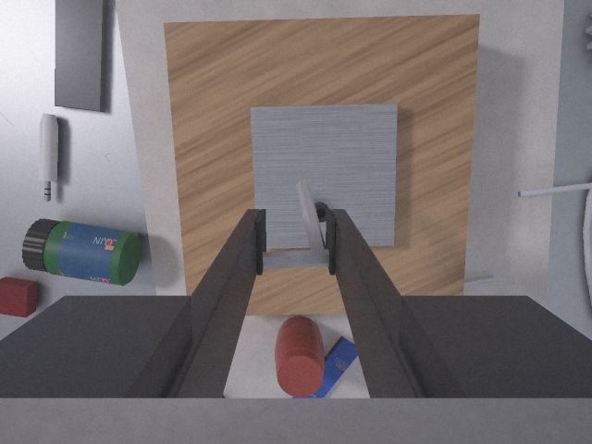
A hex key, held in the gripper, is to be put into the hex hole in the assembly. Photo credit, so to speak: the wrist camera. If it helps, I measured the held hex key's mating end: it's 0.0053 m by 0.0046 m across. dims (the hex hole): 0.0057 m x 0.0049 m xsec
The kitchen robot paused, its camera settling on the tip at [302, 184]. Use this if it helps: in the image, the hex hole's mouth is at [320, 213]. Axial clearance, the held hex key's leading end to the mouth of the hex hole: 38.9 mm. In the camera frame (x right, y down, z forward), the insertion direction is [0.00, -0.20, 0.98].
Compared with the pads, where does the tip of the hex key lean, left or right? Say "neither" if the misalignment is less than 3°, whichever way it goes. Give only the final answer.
Left
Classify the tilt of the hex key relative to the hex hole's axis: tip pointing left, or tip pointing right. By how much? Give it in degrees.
Left, 5°
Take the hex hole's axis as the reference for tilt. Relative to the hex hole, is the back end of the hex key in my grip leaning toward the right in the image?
Yes
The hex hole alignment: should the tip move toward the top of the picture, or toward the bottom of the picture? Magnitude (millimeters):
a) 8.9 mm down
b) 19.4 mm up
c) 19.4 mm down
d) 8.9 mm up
c
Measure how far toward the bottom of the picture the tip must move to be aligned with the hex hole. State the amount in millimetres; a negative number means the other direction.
19.4
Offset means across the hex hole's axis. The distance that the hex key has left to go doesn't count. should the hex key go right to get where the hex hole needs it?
yes
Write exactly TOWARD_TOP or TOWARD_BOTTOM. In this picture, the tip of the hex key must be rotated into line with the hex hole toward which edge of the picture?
TOWARD_BOTTOM
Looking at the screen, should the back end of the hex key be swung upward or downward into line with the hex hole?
upward
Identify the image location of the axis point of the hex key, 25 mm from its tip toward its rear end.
[310, 215]
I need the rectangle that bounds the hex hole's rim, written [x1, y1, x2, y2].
[315, 208, 325, 218]
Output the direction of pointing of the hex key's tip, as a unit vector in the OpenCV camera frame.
[-0.09, -0.53, 0.85]
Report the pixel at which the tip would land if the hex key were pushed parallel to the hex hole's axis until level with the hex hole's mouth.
[301, 175]
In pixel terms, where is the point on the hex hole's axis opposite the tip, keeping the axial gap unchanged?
[325, 230]
